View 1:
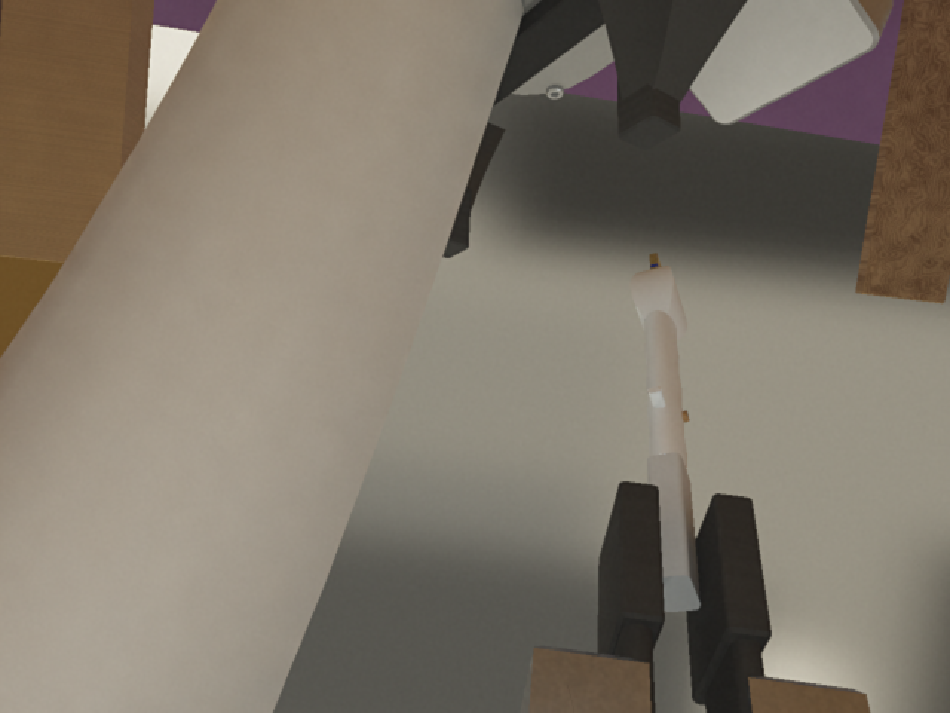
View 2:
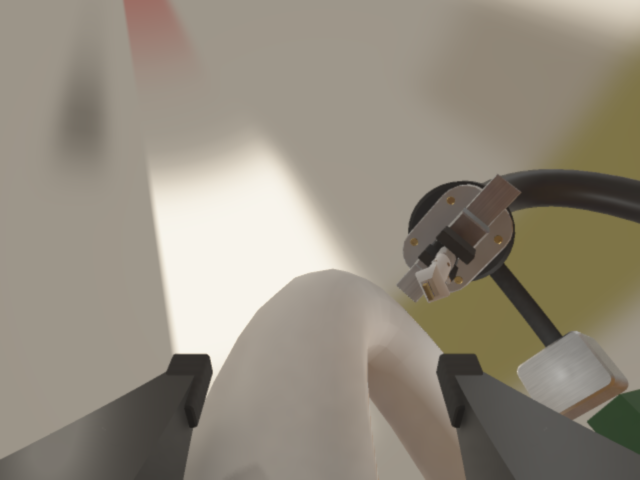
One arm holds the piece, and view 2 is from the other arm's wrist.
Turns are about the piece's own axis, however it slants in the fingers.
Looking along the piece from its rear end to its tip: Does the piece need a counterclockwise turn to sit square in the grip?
no
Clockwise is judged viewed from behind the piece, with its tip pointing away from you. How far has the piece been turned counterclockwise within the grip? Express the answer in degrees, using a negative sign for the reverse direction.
25
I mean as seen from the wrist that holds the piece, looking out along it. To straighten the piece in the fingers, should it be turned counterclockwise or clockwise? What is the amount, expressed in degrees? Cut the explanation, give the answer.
clockwise, 25°
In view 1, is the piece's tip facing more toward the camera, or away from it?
away
